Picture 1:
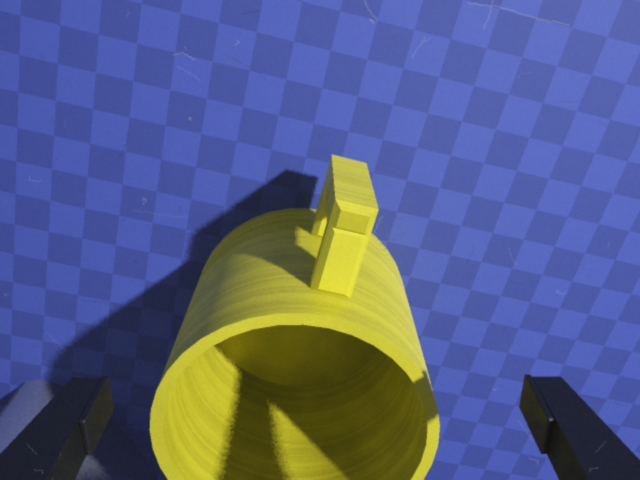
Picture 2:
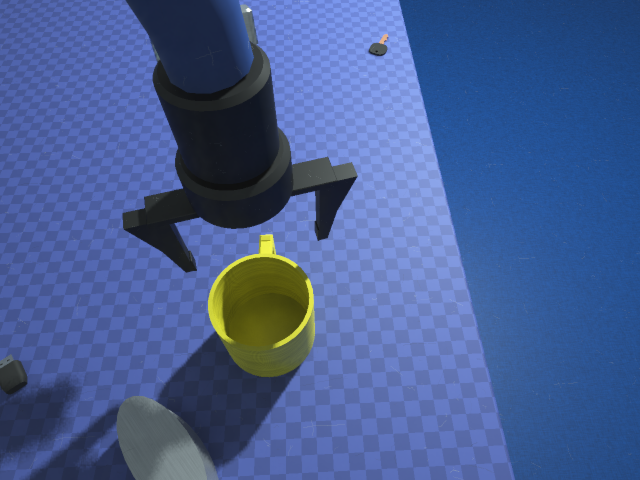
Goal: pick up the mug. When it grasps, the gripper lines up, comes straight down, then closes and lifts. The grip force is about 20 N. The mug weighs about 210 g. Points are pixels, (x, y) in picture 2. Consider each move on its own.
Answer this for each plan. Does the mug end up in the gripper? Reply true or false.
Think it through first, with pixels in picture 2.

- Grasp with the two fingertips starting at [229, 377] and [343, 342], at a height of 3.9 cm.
Way in: clear.
The fingers overlap it by 3.8 cm from their tips.
They meet a corner or a slope.
That's too steep for friction to hold.
Answer: false

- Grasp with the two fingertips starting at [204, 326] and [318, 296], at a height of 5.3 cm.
Way in: clear.
The fingers overlap it by 2.4 cm from their tips.
Width at the pads: 8.4 cm
Once gripped, the pads press on it head-on.
Weight: about 210 g
Center of mass: [267, 313], 0.7 cm horizontally from the middle of where it's gripped
The pads can hold that.
Answer: true

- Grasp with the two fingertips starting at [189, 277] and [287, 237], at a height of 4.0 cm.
Way in: clear.
The fingers overlap it by 2.5 cm from their tips.
They only catch its edge, so the first finger pushes it aside.
Answer: false

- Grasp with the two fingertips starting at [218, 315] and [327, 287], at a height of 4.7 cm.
Way in: a finger hits the mug at [210, 307].
Answer: false

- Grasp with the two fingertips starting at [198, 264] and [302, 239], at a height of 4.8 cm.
Way in: clear.
The fingers overlap it by 1.7 cm from their tips.
Width at the pads: 1.2 cm
Once gripped, the pads press on it head-on.
Weight: about 210 g
Center of mass: [267, 313], 5.8 cm horizontally from the middle of where it's gripped
The pads can hold that.
Answer: true
